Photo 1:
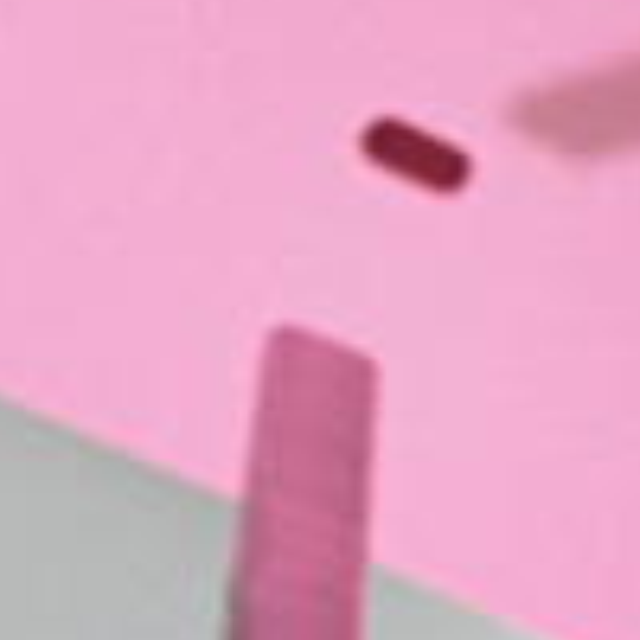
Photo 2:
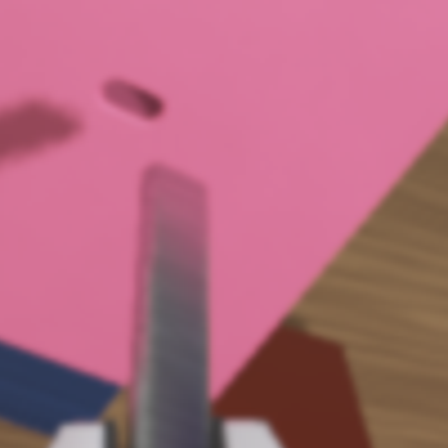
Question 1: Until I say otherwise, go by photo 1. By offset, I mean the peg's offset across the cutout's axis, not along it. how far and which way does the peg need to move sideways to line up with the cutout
4 mm right

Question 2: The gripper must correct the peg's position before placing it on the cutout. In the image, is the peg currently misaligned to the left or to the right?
To the left

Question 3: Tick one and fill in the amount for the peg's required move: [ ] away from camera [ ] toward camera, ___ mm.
Toward camera, 4 mm

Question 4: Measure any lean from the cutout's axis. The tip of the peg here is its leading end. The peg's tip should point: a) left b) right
b
